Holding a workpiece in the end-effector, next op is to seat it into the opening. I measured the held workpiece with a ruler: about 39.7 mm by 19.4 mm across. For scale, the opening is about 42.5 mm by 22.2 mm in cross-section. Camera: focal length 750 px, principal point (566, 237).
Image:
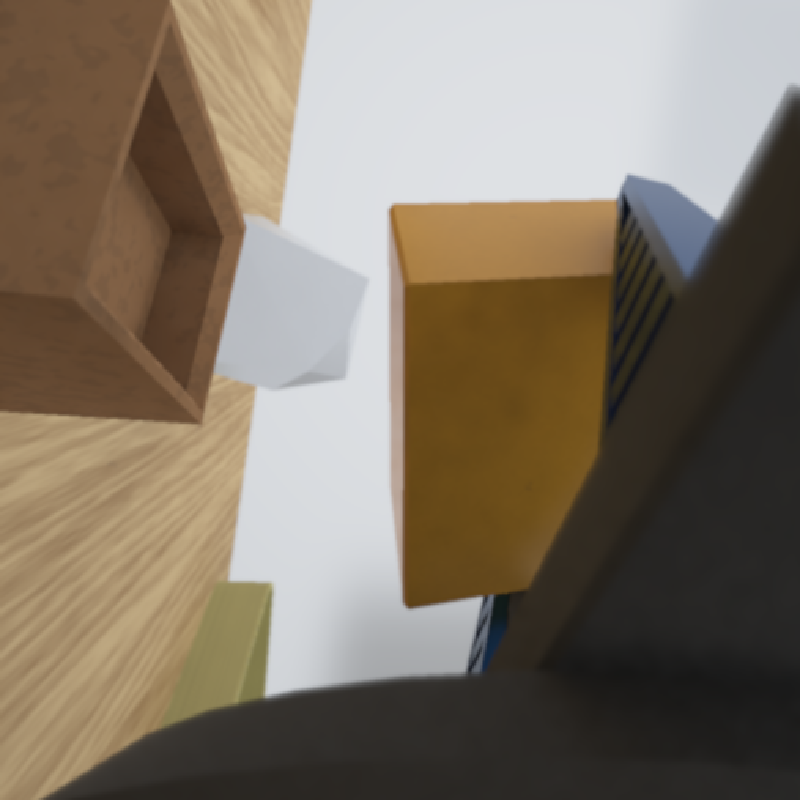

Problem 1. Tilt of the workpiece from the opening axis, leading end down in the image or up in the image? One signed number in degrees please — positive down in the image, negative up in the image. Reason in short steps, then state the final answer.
Leading end at (395, 405)
20 mm back along its center line: (570, 388)
If it were straight, that would be at (573, 418)
The difference has a component of 28.9 px up in the image
At about 8.84 px/mm, that's 28.9 / 8.84 = 3.3 mm
Its back end leans asin(3.3 / 20) = 9° that way, so its leading end points down in the image
So: 9

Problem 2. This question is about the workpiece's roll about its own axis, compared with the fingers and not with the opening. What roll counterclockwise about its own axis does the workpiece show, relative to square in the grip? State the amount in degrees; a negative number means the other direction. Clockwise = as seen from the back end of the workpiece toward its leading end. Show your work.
Across its leading end, its midline runs from (394, 244) to (395, 539)
Square in the fingers, that would run from (400, 280) to (391, 497)
So it's rolled about 18° clockwise
So: -18

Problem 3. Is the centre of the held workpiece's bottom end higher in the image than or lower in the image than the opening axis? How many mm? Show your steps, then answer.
Leading end at (395, 405), opening at (188, 250)
Gap along the axis ≈ 24.5 mm
Pushed straight in, it lands at (151, 387)
Its miss has a component of 139.7 px down in the image
Scale that way ≈ 9.48 px/mm
Offset = 139.7 / 9.48 = 14.7 mm
So: 14.7 mm lower

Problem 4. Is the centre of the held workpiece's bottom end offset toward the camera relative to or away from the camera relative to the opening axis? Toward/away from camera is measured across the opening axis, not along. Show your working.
Leading end at (395, 405), opening at (188, 250)
Gap along the axis ≈ 24.5 mm
Pushed straight in, it lands at (151, 387)
Its miss has a component of 13.6 px toward the camera
Scale that way ≈ 2.74 px/mm
Offset = 13.6 / 2.74 = 5.0 mm
So: toward

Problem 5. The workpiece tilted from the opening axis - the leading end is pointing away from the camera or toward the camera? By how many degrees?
4° toward

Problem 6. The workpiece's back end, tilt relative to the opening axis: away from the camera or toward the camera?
away

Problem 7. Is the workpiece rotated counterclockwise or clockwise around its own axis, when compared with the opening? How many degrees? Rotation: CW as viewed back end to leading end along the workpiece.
42° clockwise

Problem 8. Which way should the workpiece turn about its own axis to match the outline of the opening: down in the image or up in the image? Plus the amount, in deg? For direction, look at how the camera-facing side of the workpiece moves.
42° down

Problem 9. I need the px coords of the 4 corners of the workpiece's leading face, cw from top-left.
(388, 210), (403, 286), (402, 602), (389, 486)

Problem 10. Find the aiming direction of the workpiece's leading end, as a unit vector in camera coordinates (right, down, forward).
[-0.96, 0.03, -0.29]
